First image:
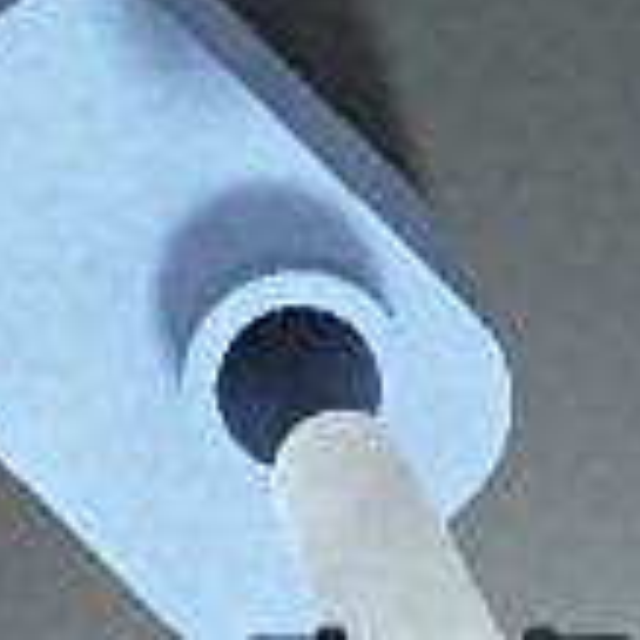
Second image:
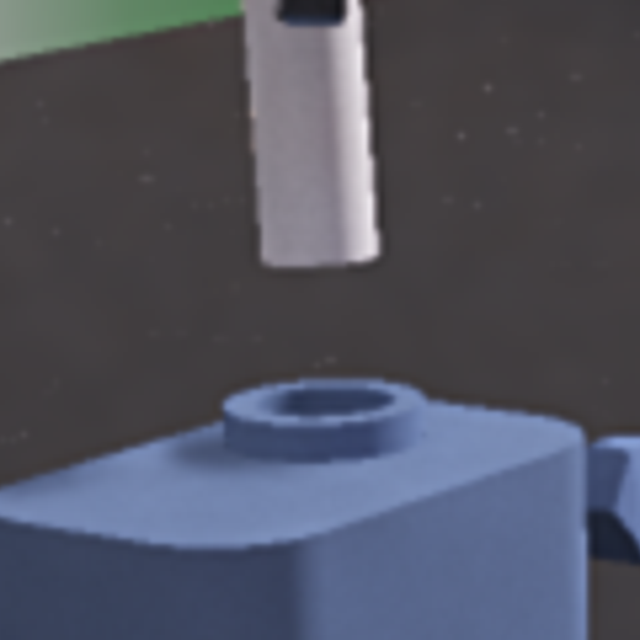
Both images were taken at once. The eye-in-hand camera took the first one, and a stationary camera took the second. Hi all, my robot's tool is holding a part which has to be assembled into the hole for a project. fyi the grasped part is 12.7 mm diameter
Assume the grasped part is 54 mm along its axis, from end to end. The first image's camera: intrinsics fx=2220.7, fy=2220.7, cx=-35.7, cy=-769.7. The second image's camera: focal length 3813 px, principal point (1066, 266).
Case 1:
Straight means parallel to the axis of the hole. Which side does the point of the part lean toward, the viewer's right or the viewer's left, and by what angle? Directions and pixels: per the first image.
The viewer's left, 3.7°

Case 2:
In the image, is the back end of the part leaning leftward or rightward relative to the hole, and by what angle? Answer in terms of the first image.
Rightward, 3.7°

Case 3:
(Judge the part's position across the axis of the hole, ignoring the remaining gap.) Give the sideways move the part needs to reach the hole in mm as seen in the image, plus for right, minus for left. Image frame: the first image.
-1.3 mm

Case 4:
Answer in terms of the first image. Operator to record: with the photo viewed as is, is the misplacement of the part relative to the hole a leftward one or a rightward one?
Rightward

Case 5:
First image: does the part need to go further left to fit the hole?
yes
